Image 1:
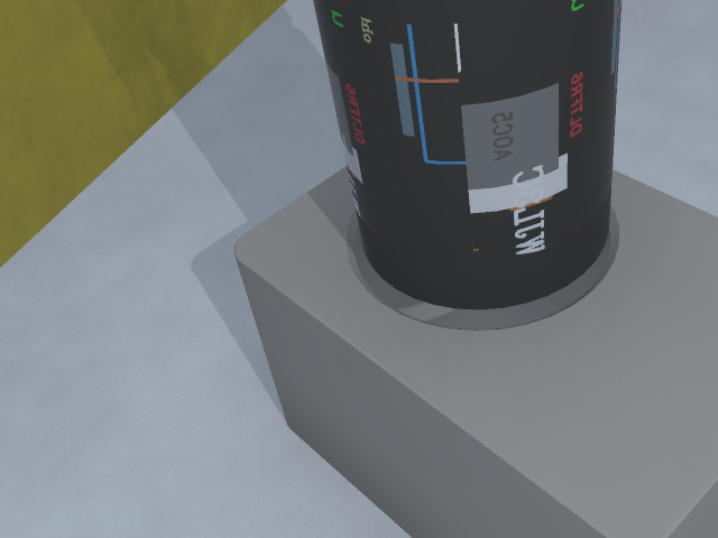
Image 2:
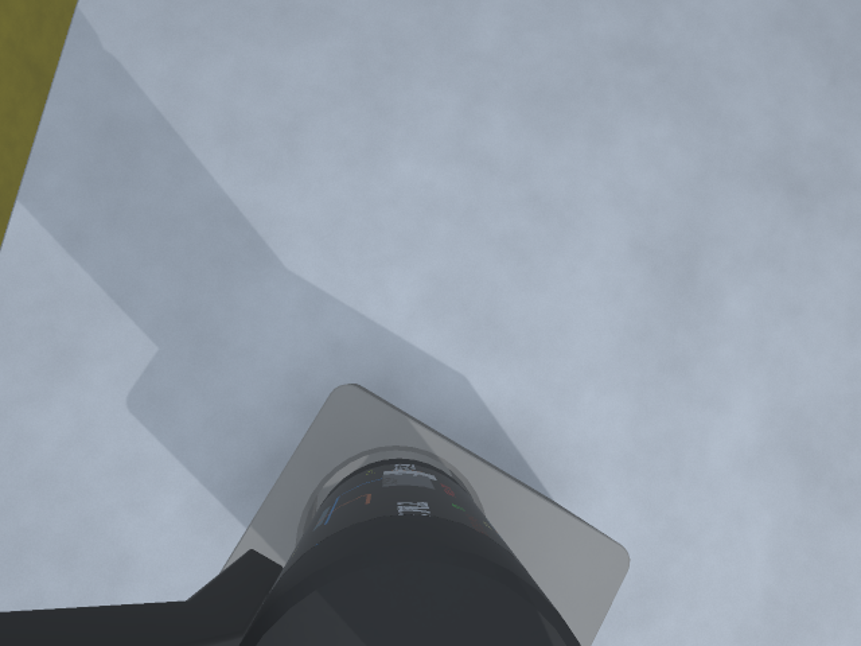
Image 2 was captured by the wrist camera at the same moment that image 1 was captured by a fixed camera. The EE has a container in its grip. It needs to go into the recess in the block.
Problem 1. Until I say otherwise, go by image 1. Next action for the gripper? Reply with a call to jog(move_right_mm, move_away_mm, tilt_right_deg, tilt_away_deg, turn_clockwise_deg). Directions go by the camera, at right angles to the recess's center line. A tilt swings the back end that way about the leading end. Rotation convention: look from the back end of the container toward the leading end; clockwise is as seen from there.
jog(-0.9, 0.9, 2, -1, 0)
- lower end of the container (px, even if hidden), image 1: (482, 227)
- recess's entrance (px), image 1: (479, 228)
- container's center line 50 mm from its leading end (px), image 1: (470, 56)
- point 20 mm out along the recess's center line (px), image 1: (477, 168)
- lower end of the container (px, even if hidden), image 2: (397, 547)
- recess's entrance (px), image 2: (394, 544)
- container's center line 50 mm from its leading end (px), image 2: (400, 600)
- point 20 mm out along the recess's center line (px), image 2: (396, 562)
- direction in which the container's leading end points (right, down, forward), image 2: [-0.08, 0.12, 0.99]
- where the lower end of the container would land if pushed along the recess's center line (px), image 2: (397, 545)
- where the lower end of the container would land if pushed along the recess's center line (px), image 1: (483, 231)
